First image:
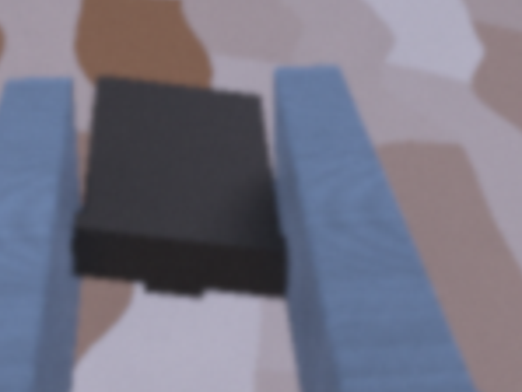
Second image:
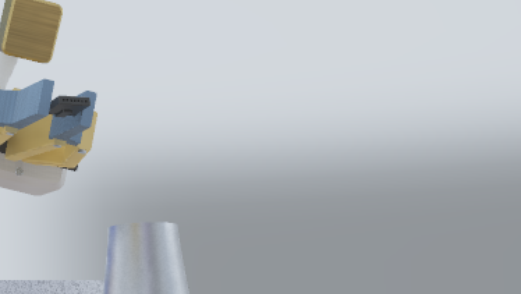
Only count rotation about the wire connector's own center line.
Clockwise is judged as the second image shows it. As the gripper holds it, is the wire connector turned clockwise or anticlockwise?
anticlockwise

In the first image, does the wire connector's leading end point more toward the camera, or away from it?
away
